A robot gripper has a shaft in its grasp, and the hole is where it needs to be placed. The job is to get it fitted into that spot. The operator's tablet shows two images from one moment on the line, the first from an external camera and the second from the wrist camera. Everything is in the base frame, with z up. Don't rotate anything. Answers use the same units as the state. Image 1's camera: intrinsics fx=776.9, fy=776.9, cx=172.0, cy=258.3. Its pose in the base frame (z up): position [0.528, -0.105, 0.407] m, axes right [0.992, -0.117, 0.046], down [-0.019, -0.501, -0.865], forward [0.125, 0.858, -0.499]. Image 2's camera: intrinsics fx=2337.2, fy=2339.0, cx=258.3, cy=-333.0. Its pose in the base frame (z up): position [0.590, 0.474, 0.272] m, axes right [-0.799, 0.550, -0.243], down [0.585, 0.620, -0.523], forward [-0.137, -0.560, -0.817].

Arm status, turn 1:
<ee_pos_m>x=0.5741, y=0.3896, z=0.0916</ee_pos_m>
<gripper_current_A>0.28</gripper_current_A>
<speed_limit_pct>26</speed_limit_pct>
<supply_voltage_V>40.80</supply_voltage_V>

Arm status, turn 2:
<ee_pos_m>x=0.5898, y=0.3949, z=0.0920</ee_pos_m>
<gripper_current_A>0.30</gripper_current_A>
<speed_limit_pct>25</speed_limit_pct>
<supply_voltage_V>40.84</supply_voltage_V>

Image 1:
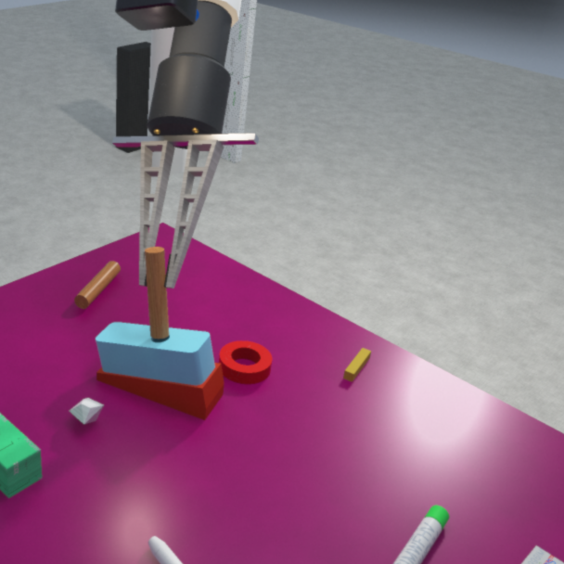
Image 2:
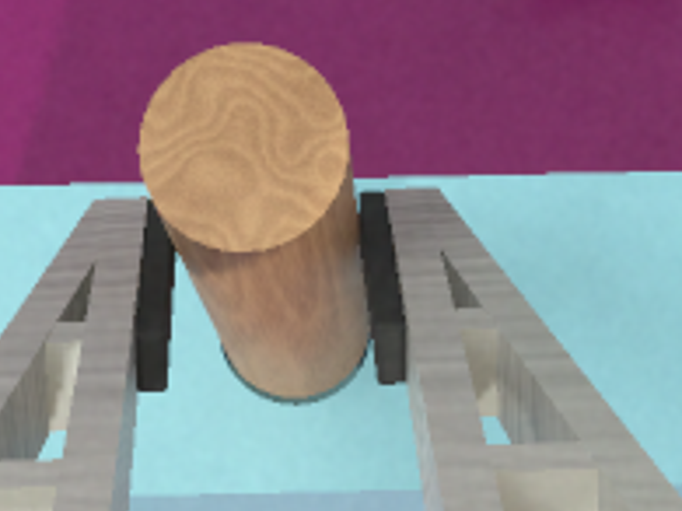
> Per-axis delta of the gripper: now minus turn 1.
x=0.0157, y=0.0053, z=0.0004
